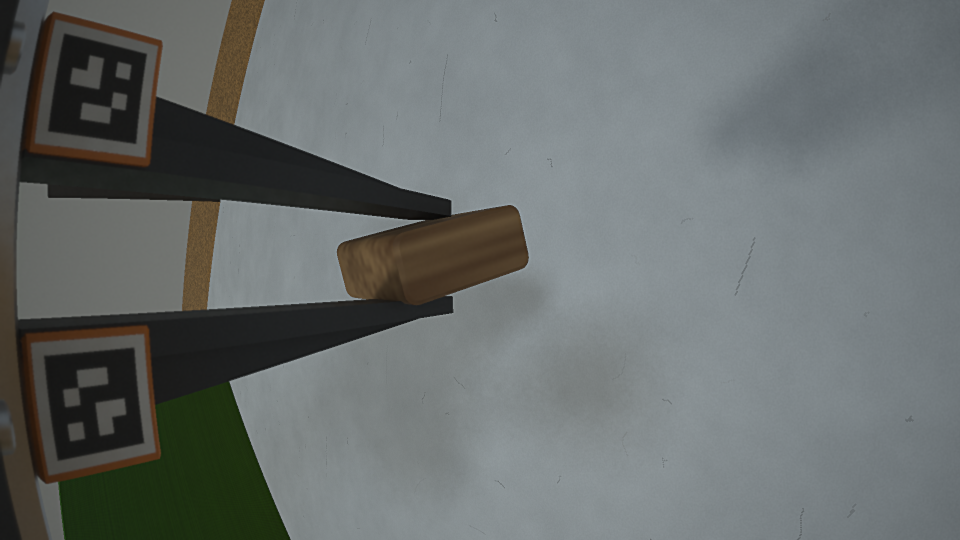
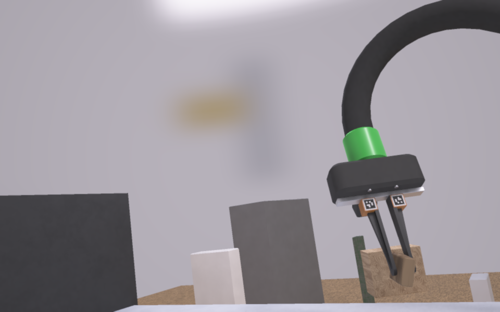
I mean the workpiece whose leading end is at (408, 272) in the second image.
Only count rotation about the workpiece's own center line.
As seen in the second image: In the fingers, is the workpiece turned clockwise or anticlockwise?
clockwise
